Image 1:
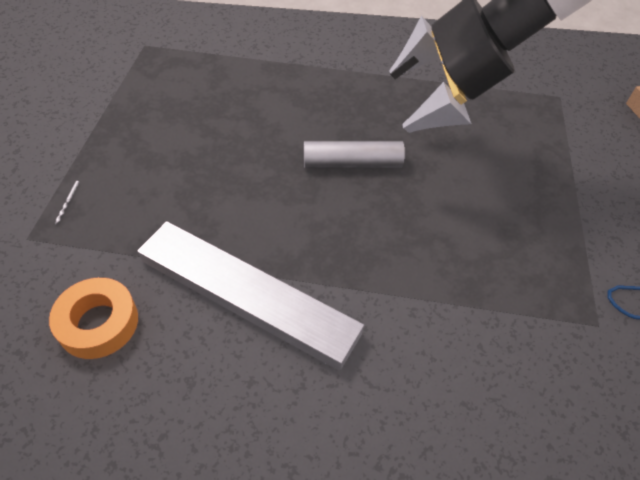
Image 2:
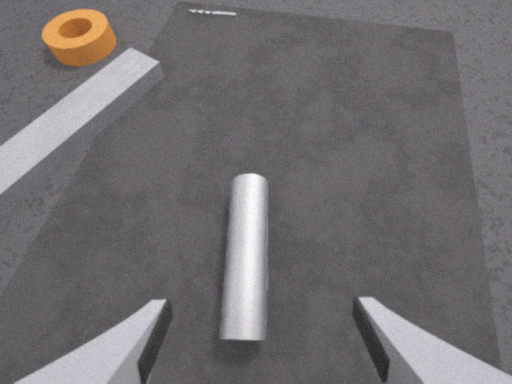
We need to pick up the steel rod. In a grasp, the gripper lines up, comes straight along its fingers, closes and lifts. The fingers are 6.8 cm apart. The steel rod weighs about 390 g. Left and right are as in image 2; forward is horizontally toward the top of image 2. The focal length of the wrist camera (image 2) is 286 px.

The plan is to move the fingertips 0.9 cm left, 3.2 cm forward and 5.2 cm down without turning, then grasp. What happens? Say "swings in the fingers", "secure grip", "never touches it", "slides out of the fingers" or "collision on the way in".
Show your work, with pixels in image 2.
Open fingertips: (188, 259) and (303, 257)
Their height above the table: 1.8 cm
Way in: clear.
The fingers overlap it by 1.4 cm from their tips.
Width at the pads: 2.4 cm
Once gripped, the pads press on it about 15° from head-on.
Weight: about 390 g
Center of mass: (247, 251)
The pads can hold that.
Answer: secure grip

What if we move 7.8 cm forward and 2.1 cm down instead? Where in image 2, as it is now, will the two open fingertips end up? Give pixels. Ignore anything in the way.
(201, 165) and (320, 163)

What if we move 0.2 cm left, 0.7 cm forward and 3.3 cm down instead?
(188, 300) and (326, 298)

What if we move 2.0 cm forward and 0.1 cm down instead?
(179, 256) and (344, 253)

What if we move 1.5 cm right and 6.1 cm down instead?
(228, 319) and (349, 317)
